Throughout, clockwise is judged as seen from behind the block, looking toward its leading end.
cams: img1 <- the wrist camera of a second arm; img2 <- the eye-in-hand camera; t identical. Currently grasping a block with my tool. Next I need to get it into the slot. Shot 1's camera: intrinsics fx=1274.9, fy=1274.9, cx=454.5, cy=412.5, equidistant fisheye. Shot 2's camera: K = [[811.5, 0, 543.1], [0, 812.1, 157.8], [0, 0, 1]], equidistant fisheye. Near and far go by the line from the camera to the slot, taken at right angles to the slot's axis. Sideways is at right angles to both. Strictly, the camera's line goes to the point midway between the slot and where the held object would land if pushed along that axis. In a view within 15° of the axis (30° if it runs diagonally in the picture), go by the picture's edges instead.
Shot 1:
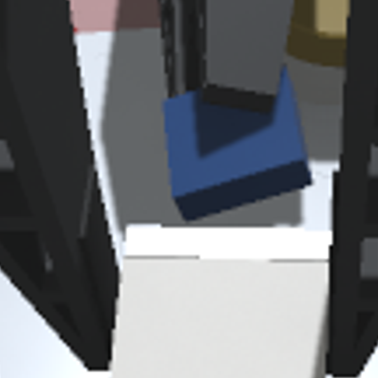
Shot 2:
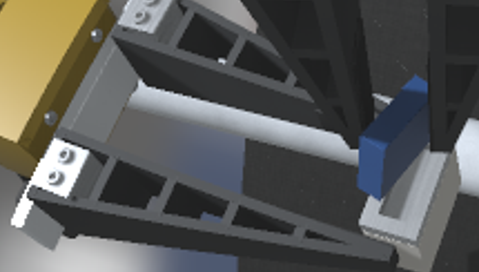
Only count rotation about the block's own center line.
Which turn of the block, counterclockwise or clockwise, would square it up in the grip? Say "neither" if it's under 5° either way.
Counterclockwise
